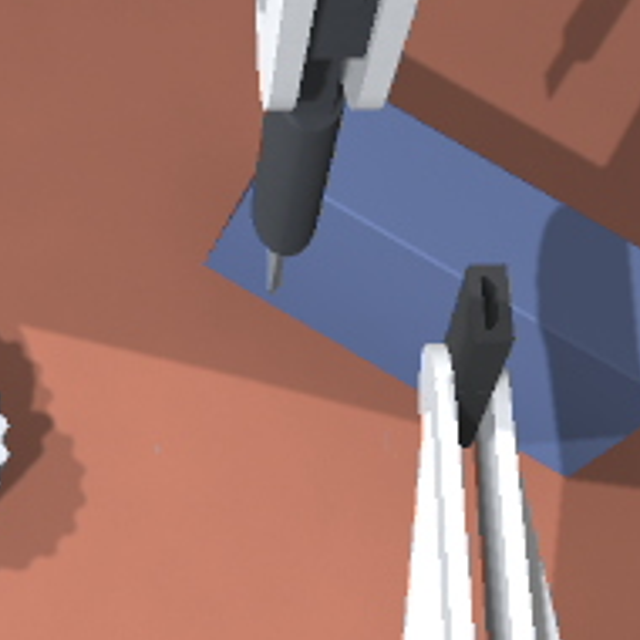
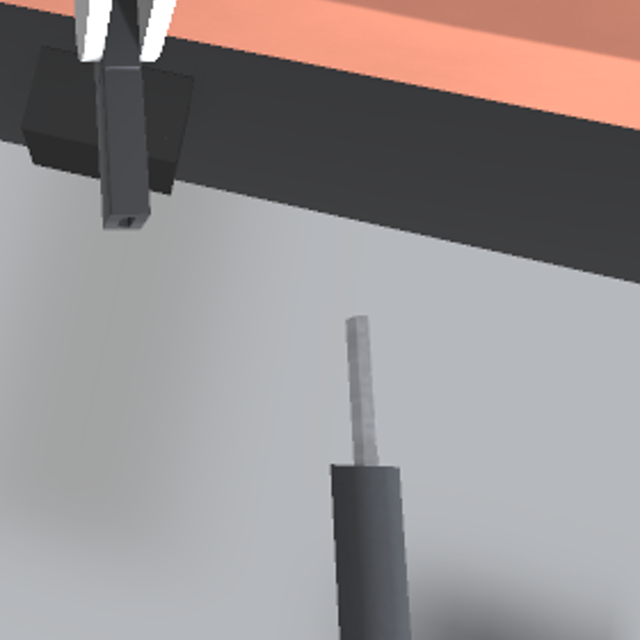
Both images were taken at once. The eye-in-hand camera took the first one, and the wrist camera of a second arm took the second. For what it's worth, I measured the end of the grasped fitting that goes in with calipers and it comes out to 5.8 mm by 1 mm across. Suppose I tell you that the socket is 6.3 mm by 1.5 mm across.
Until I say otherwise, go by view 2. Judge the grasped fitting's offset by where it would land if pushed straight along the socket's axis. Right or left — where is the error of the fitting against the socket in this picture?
Right
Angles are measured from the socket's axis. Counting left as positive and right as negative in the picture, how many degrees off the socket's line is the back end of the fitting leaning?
2.9°
